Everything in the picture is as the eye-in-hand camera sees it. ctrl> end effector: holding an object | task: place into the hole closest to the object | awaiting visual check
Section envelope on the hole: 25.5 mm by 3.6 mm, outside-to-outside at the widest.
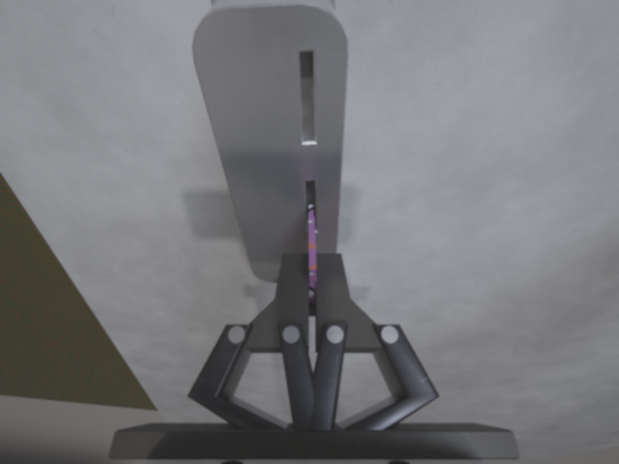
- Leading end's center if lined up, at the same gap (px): x=311, y=212
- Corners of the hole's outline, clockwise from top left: x=305, y=182, x=315, y=181, x=316, y=231, x=307, y=232
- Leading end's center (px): x=311, y=229
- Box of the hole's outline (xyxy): [305, 181, 316, 232]
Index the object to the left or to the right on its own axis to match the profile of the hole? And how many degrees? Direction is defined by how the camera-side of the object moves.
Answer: Left, 2°
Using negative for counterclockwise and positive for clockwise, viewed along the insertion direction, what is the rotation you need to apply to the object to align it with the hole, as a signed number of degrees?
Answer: -2°
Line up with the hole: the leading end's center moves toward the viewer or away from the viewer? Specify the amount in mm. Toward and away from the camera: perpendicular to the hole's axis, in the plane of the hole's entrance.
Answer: Toward, 8.8 mm
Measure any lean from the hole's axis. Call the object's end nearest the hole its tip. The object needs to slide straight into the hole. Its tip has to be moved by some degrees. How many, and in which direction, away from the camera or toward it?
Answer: 6 degrees, toward the camera.
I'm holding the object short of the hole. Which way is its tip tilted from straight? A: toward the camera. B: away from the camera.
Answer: B
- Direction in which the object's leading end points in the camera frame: [0.00, -0.65, 0.76]
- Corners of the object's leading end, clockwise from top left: x=308, y=204, x=314, y=204, x=313, y=250, x=308, y=250
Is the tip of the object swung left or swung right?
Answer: It's swung right.
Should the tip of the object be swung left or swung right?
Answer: It should be swung left.
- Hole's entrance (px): x=311, y=208
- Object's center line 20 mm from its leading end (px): x=311, y=266
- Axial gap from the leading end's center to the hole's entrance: 2.2 mm
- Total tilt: 6°
